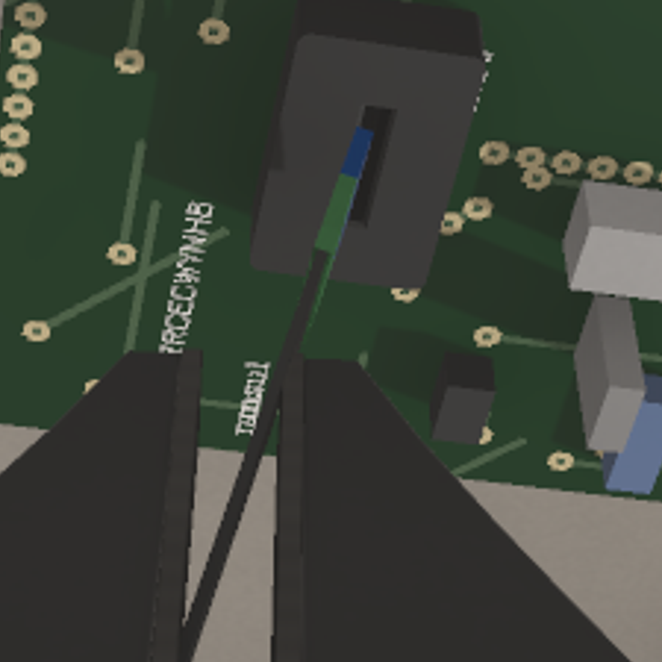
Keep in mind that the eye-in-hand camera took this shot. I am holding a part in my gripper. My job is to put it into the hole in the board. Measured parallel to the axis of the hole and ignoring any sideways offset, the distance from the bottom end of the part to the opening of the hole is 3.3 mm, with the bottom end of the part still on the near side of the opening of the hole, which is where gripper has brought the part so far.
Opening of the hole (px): (364, 167)
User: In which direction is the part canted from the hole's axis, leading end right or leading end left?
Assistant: Right
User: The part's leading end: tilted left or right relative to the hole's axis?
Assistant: Right
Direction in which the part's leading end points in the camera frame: [0.24, -0.60, 0.76]
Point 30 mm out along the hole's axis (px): (374, 542)
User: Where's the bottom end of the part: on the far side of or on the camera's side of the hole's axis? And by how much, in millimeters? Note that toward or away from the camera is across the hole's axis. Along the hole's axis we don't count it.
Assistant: 2.1 mm to the camera's side
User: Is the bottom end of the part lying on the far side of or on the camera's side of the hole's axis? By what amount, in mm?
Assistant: 2.1 mm to the camera's side
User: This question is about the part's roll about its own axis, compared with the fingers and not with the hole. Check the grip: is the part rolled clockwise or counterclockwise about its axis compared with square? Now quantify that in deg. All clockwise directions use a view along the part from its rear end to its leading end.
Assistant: 7° clockwise
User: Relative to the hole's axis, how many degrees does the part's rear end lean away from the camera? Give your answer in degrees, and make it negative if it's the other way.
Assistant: +6
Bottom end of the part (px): (351, 176)
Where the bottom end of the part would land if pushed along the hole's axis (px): (350, 142)
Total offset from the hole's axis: 2.3 mm
